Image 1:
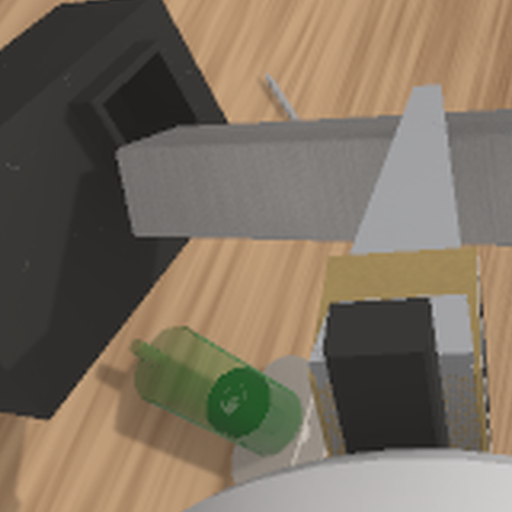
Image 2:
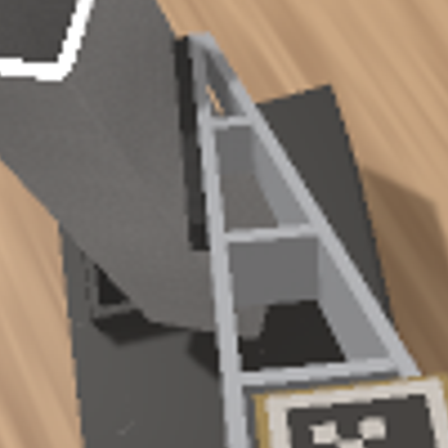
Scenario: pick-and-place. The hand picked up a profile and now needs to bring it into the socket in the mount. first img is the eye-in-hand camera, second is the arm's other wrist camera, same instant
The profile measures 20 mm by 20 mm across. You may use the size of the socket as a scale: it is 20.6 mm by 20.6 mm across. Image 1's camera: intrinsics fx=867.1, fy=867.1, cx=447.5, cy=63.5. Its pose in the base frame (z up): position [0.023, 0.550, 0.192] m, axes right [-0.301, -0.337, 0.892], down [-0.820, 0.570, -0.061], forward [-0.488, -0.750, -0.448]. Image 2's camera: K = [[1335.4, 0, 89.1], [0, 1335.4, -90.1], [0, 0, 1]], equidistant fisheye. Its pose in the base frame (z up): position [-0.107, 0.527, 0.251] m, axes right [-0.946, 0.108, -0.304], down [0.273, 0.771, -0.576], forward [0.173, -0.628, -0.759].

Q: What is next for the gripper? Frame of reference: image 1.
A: Twist the profile 23.8 degrees counterclockwise, as seen from its back end. Move the profile 15 mm toward the top of the picture and 1 mm to the far side. Then guide it straight in.
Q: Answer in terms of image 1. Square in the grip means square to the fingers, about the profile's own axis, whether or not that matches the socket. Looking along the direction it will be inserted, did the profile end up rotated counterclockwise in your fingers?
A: No
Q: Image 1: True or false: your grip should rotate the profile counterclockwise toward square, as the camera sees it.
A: True
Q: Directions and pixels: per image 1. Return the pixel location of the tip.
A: (159, 179)
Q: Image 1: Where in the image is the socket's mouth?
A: (153, 113)
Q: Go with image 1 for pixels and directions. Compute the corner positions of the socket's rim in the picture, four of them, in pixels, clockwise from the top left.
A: (102, 104), (158, 50), (198, 120), (147, 177)
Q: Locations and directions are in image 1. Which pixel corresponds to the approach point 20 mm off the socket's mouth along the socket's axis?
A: (220, 109)
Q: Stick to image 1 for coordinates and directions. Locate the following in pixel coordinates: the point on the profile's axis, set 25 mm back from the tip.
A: (245, 178)
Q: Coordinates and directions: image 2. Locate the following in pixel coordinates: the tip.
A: (216, 274)
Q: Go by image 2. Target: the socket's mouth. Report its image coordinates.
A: (149, 241)
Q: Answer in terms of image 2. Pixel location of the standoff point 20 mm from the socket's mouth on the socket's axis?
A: (116, 195)
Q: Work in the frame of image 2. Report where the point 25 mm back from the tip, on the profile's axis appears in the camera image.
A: (175, 219)
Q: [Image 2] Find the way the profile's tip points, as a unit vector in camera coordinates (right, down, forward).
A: [0.32, 0.56, 0.76]
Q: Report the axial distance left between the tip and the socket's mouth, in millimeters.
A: 3
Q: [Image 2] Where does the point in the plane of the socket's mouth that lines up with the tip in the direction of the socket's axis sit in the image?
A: (220, 280)
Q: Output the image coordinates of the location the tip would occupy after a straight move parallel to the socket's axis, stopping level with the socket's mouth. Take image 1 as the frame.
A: (148, 179)
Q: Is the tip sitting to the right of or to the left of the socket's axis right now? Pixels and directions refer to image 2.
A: right
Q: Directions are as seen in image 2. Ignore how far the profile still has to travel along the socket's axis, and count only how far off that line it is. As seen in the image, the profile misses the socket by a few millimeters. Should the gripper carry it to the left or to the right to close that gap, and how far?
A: To the left, 12 mm
